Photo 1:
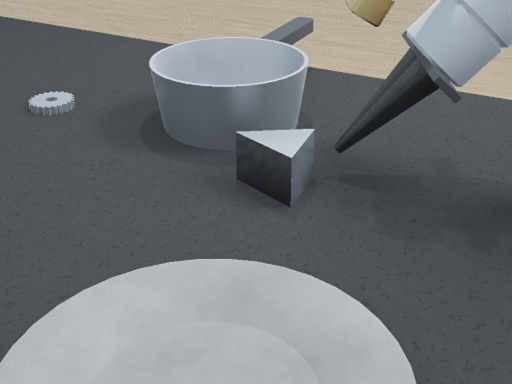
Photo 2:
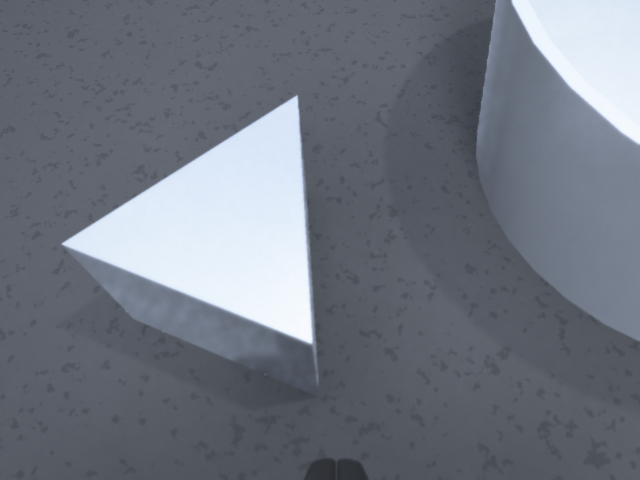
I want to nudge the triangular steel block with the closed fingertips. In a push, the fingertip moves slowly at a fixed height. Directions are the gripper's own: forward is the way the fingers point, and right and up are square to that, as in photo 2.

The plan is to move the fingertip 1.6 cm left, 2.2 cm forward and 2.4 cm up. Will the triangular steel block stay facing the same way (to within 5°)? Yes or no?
No

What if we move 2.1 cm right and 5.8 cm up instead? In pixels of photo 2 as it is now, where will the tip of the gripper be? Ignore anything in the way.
(458, 179)

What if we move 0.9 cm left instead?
(288, 469)

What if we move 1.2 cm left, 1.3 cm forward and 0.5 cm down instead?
(283, 448)
